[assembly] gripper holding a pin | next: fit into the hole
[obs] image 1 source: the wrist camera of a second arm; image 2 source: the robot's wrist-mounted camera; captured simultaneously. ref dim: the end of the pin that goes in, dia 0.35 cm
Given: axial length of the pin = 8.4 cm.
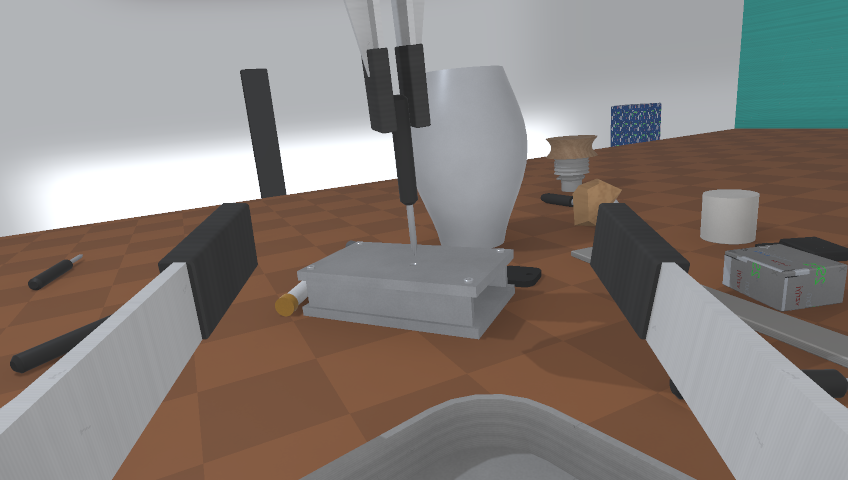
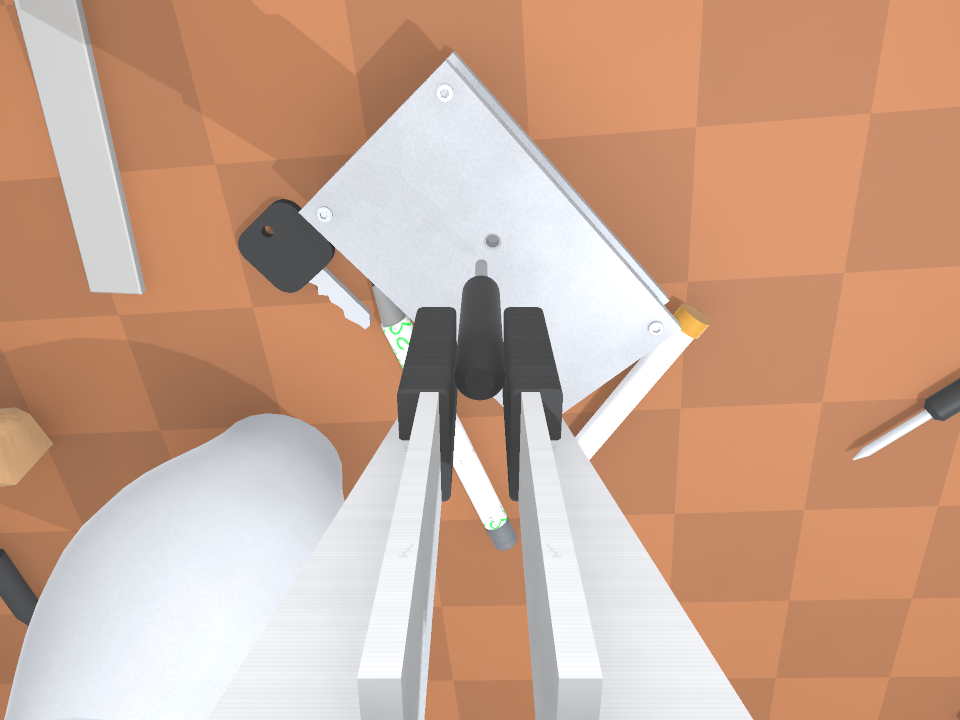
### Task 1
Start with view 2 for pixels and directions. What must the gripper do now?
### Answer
Swing the pin's tail end 2 degrees to the left and 6 degrees away from the viewer, pivoting on its leading end. Move the pin 2 mm to the right and 5 mm toward the viewer. Then push it straight in.
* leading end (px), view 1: (415, 256)
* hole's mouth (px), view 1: (413, 264)
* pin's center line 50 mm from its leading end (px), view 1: (405, 165)
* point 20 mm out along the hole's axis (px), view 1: (409, 227)
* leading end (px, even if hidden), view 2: (481, 260)
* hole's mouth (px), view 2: (492, 242)
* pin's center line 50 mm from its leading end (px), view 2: (480, 318)
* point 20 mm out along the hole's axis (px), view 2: (489, 267)
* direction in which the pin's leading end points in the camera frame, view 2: [0.01, -0.39, 0.92]
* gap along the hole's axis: 3 mm
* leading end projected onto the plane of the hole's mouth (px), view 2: (482, 256)
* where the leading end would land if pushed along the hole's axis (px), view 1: (415, 261)
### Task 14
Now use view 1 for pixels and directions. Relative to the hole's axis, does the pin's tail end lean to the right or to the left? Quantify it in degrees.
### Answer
left, 1 degree
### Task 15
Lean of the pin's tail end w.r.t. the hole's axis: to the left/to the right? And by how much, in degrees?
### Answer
left, 1 degree
